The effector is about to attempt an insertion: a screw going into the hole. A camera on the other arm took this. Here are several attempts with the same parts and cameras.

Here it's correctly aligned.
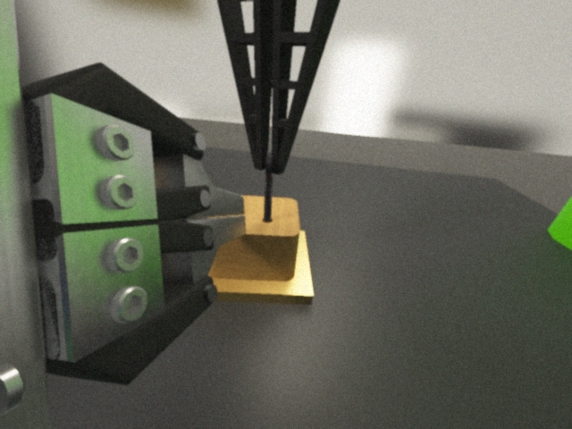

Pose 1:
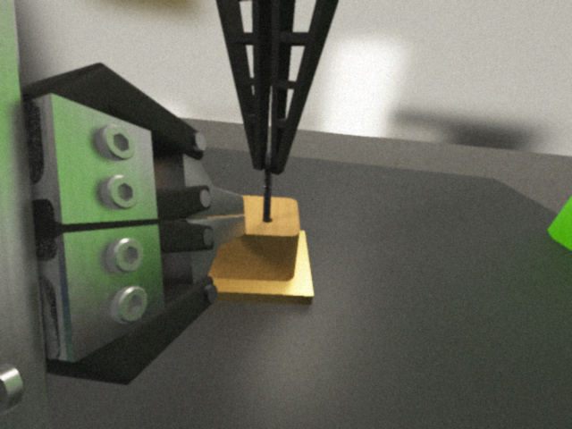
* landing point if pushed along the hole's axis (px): x=266, y=220

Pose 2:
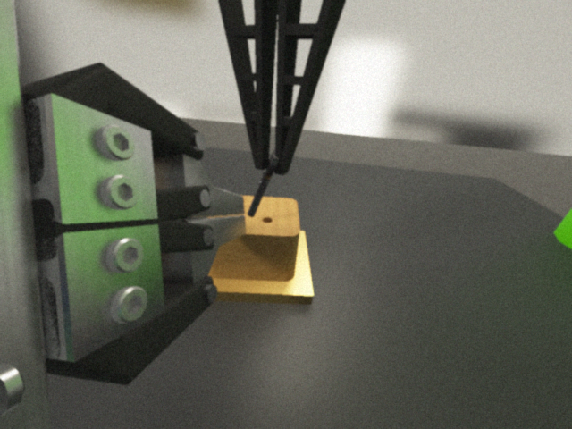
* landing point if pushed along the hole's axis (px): x=250, y=220

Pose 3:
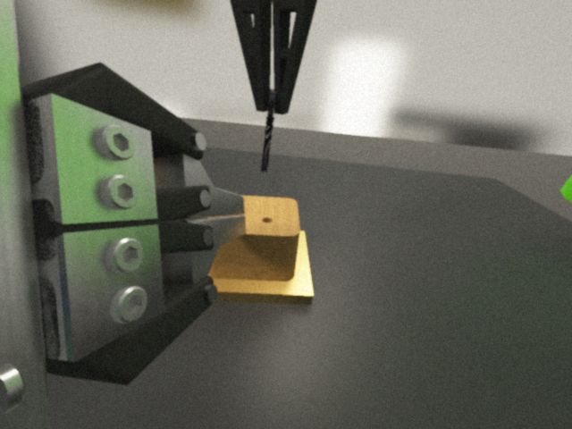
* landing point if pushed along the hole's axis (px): x=262, y=217

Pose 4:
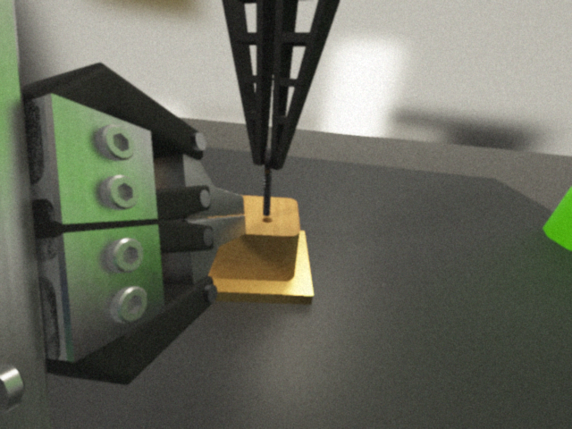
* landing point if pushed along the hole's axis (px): x=266, y=216

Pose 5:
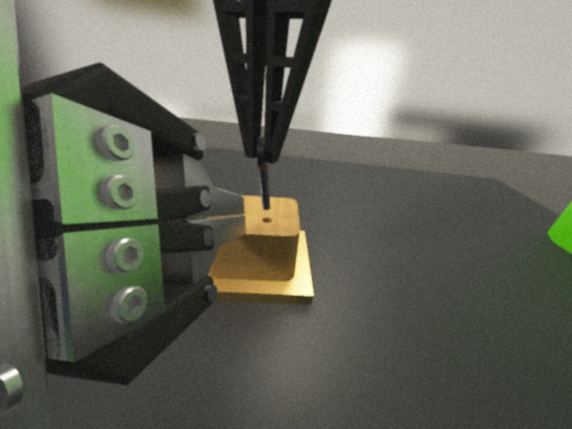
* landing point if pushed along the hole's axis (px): x=266, y=221
